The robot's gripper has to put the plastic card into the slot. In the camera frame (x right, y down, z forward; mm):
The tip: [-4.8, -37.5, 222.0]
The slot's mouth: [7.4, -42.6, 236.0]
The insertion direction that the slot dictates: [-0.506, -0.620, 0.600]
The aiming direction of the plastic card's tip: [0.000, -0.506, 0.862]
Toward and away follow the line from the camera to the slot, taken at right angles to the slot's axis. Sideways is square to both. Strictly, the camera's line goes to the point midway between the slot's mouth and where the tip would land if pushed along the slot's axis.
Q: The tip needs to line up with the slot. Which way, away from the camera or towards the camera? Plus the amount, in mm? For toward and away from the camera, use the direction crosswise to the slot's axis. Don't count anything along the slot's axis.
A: Away, 15 mm
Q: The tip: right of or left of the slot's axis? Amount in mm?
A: Left, 10 mm
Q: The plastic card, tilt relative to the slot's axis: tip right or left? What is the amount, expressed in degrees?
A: Right, 14°
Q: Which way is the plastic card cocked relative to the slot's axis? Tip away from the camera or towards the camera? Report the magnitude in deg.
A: Away, 31°
